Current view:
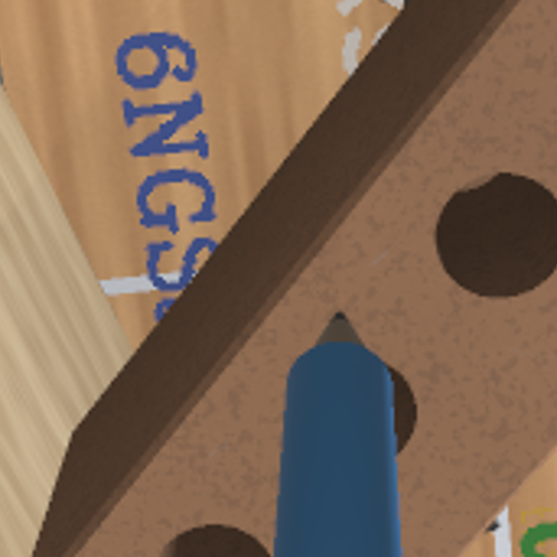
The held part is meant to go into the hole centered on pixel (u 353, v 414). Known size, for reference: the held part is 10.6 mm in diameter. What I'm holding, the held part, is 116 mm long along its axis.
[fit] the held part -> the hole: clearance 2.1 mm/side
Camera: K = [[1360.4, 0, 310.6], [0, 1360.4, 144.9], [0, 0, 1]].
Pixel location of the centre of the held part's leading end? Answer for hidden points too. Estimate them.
(339, 315)
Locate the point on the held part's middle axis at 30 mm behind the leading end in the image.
(338, 478)
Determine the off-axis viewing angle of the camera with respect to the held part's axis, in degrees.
29°
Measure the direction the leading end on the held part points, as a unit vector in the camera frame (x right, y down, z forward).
[0.02, -0.37, 0.93]
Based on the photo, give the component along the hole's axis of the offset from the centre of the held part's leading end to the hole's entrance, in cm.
0.33 cm
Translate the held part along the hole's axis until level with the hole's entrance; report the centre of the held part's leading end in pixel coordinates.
(338, 304)
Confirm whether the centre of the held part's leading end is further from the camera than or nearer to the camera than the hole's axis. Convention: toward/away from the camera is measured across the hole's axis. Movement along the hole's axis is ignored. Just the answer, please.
nearer
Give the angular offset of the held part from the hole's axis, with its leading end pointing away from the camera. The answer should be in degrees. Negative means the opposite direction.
-6
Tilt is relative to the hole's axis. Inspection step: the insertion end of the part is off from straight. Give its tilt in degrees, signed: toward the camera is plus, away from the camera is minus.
6°
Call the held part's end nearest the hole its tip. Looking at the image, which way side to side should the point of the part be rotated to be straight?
Left
